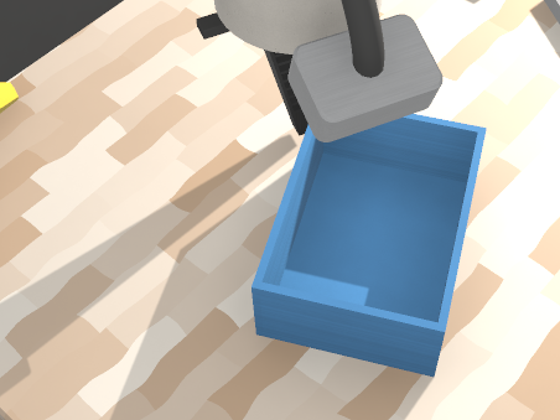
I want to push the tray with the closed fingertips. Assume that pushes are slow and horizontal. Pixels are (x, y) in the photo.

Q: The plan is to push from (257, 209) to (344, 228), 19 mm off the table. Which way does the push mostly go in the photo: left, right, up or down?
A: right

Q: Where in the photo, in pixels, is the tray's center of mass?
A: (372, 235)

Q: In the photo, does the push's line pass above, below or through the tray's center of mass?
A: Through it

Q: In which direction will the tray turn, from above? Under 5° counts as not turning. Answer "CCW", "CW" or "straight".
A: straight
